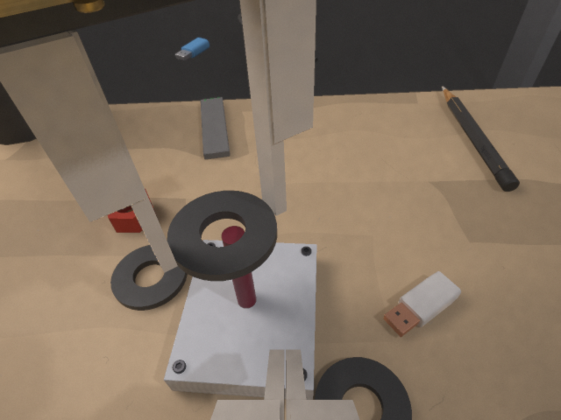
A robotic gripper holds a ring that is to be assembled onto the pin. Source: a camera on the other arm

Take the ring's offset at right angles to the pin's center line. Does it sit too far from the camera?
No.
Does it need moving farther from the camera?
Yes.
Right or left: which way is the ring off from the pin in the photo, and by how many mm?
Left, 3.4 mm
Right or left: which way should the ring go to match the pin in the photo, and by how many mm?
Right, 3.4 mm
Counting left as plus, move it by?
-3.4 mm
